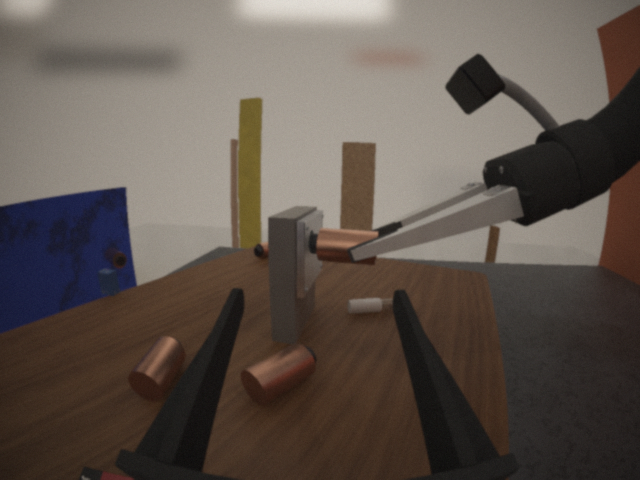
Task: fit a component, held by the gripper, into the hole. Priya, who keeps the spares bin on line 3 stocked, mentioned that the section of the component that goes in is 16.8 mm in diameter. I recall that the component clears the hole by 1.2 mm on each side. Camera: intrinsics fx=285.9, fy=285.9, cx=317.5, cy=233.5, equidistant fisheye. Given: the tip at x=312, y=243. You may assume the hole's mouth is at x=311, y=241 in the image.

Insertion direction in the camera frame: [-0.98, -0.06, 0.20]
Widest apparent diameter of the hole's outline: 23 px
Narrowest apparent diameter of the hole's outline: 5 px
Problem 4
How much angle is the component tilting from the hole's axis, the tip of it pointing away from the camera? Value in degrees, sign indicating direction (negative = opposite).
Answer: 2
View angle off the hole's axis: 77 degrees
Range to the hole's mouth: 24.2 cm
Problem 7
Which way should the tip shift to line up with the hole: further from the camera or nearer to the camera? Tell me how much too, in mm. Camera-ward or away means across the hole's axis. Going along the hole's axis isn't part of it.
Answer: Hard to tell from this view: somewhere between 3.0 mm further and 19.0 mm further. I'd look again from closer, or from another side.
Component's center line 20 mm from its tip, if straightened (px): x=336, y=245
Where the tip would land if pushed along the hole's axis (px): x=309, y=243
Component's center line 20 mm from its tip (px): x=336, y=245
